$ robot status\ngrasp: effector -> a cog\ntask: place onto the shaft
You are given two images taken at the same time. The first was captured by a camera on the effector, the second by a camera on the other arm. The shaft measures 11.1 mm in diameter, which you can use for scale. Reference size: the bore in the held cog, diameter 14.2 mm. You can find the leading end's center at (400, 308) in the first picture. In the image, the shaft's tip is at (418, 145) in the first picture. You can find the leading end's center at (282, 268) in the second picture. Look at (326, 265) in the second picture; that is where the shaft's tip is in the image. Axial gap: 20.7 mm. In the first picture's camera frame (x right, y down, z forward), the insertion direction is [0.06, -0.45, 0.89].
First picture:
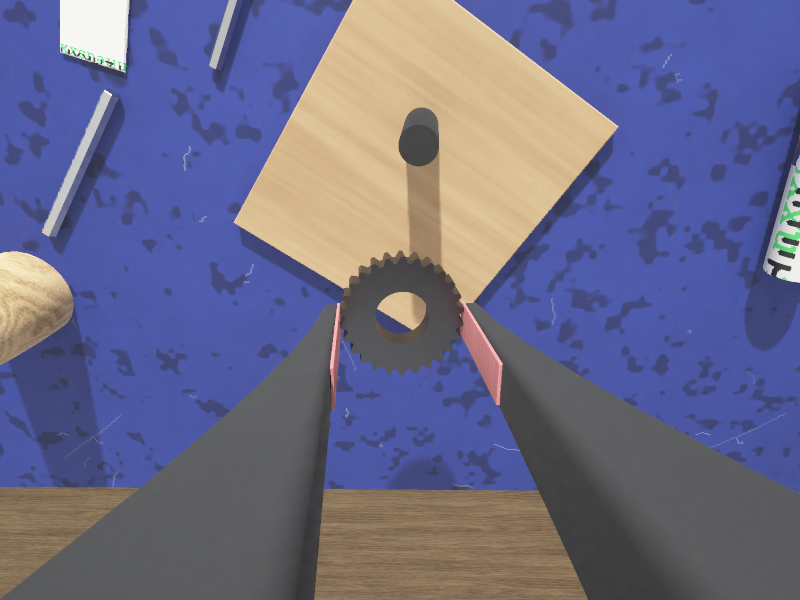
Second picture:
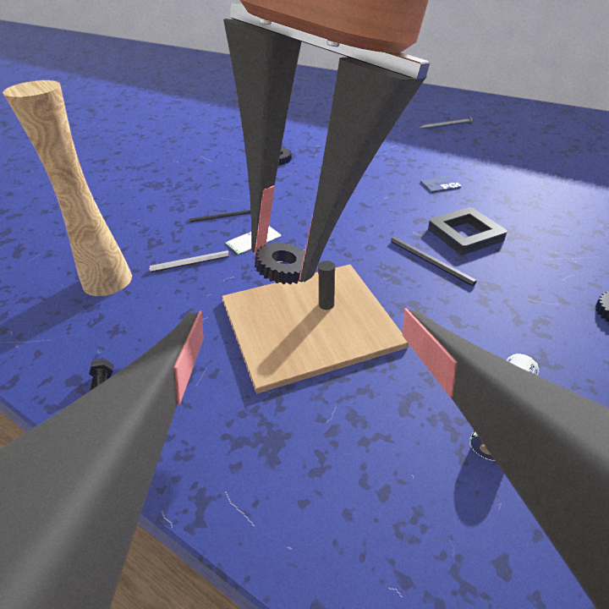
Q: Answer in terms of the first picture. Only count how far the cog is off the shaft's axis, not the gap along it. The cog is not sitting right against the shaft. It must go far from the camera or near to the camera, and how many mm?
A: Near to the camera, by 40 mm.

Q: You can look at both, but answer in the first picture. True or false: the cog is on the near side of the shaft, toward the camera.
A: False

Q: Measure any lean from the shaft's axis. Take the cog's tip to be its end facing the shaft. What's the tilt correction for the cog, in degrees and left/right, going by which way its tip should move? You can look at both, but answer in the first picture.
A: 6.4° right

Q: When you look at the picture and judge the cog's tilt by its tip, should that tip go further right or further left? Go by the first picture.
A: The tip should go further right.

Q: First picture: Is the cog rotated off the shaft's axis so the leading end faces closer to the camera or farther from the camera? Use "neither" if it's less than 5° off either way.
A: farther

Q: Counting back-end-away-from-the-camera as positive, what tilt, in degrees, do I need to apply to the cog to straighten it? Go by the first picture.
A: 10.4 degrees

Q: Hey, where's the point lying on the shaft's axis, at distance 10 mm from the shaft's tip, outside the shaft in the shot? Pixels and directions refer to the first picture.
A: (417, 153)

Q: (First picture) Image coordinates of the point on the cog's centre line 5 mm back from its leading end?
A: (401, 314)

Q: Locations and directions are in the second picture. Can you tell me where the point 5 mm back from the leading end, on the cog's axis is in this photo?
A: (283, 260)

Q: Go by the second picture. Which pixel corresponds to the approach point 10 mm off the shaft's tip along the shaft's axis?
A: (326, 253)

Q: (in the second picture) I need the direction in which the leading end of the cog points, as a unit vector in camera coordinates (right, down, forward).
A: [-0.17, 0.78, 0.60]

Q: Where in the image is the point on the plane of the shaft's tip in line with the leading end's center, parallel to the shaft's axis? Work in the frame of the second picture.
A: (284, 295)

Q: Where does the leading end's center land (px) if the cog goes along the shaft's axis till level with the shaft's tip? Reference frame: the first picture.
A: (404, 277)
